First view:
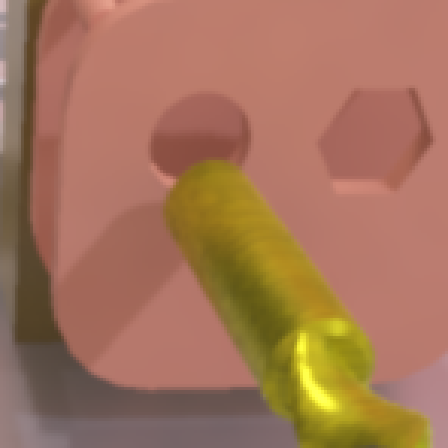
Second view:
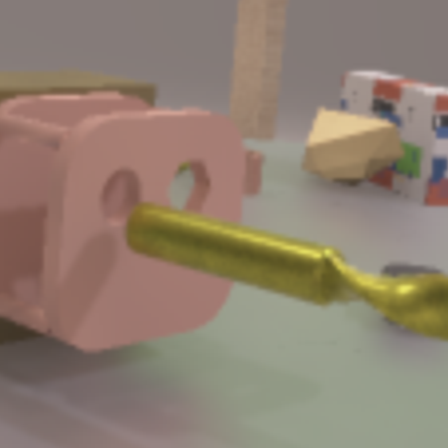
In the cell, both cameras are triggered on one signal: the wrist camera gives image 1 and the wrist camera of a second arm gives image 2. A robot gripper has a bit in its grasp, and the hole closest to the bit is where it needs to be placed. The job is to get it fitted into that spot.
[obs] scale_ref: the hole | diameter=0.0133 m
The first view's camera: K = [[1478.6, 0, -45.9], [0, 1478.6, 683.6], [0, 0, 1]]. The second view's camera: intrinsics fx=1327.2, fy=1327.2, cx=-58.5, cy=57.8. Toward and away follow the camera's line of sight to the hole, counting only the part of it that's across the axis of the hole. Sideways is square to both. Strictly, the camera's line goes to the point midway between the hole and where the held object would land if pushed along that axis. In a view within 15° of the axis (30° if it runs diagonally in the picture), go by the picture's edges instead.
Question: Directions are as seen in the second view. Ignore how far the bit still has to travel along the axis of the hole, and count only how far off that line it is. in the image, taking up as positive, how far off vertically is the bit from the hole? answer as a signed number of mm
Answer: -5.4 mm
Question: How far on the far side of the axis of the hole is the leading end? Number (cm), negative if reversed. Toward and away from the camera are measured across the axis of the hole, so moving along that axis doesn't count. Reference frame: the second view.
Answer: 0.20
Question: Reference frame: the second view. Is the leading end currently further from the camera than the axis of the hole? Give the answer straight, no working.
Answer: yes
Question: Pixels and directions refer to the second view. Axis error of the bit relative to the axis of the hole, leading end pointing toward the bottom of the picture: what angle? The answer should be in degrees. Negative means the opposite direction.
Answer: 1.3
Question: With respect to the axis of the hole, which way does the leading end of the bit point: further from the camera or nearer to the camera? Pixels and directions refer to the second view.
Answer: nearer
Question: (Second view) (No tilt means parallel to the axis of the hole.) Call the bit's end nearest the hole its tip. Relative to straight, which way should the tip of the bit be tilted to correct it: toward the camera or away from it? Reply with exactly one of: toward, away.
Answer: away
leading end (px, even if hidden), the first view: (206, 203)
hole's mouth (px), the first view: (200, 144)
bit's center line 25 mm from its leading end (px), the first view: (257, 280)
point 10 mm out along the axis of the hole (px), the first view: (215, 171)
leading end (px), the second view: (139, 226)
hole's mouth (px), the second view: (121, 196)
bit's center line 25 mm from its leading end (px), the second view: (229, 250)
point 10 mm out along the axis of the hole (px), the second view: (154, 205)
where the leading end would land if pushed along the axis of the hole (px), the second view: (120, 221)
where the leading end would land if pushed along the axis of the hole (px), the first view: (198, 187)
